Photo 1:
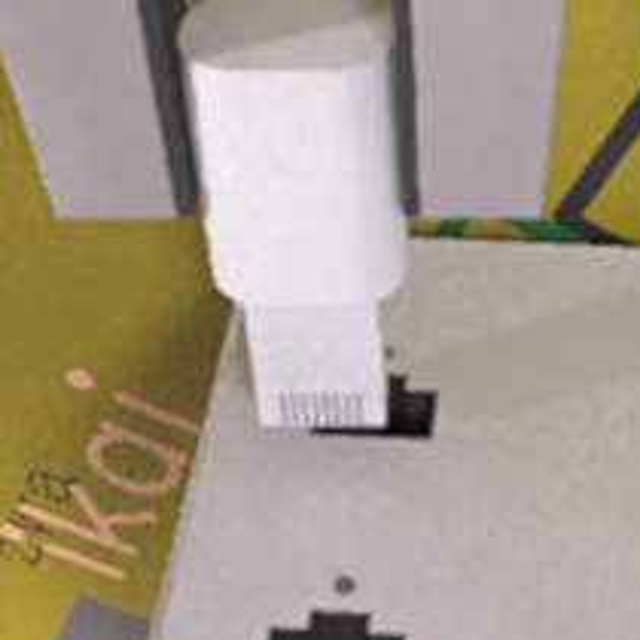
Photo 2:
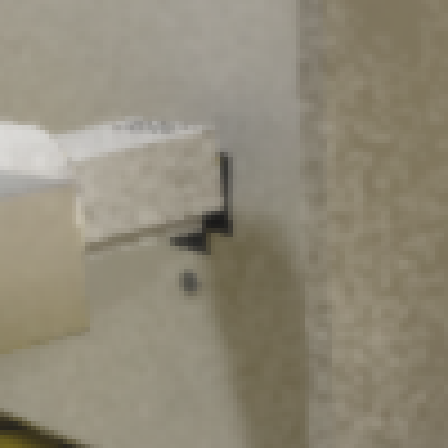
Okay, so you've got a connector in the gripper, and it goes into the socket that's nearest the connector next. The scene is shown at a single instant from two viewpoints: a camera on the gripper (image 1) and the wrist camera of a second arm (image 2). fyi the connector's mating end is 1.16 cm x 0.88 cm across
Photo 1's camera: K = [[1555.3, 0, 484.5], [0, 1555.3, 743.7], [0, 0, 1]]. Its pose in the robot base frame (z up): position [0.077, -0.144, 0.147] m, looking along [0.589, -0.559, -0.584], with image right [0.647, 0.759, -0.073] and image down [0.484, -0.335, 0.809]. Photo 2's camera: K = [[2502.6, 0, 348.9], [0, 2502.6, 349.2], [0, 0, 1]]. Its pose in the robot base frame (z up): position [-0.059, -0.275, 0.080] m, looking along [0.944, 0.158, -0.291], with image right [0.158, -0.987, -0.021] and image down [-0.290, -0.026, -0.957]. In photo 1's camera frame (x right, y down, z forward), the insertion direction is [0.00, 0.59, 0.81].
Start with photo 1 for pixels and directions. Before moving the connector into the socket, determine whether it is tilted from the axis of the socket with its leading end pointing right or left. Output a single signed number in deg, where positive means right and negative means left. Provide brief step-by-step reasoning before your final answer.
Leading end at (325, 403)
30 mm back along its center line: (295, 108)
If it were straight, that would be at (294, 116)
The difference has a component of 1.8 px right
At about 12.55 px/mm, that's 1.8 / 12.55 = 0.1 mm
Its back end leans asin(0.1 / 30) = 0° that way
So: 0

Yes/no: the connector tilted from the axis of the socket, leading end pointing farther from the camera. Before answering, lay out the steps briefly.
If it were straight, the connector would be seen about 48° from end-on
It's seen about 51° from end-on
Its back end leans 51 - 48 = 3° farther from the camera, so its leading end points closer to the camera
So: No

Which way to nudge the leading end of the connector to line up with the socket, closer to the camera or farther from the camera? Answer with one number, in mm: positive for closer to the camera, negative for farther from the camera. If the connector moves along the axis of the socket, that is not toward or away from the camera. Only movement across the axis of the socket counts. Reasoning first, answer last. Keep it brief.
Photo 1: leading end at (325, 403), socket at (374, 412)
Photo 2: leading end at (179, 161), socket at (187, 185)
Let g be the gap along the axis, d the offset away from photo 1's camera, and s the offset to the right in photo 1
s ≈ -4.6 mm
In photo 1 it looks 1.1 mm out along the axis: 0.74 g + 0.67 d + 0.01 s = 1.1
In photo 2 it looks -2.0 mm across the axis (down is positive): 1.0 d - 0.09 s = -2.0
Solving: g = 3.7 mm, d = -2.4 mm
So: -2.4

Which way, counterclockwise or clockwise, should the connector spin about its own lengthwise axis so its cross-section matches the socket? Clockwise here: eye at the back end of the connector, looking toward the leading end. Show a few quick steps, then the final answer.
Across its leading end, its midline runs from (264, 403) to (386, 403)
Matched to the socket, that would run from (265, 400) to (385, 406)
So it's rolled about 4° counterclockwise
So: Clockwise

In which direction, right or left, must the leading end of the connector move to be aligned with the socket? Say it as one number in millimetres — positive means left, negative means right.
-4.6

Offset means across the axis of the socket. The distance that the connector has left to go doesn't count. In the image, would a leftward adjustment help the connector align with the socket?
No

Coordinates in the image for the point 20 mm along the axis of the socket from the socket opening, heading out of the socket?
(361, 240)

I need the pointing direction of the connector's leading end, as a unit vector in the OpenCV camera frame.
[0.00, 0.62, 0.79]

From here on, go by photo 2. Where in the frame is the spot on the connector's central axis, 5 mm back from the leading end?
(130, 173)

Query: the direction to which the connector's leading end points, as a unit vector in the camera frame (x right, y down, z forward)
[0.76, -0.24, 0.61]

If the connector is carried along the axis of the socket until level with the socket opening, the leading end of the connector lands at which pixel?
(215, 154)

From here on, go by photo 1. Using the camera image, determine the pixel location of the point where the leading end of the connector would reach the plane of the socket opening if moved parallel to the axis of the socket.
(328, 433)
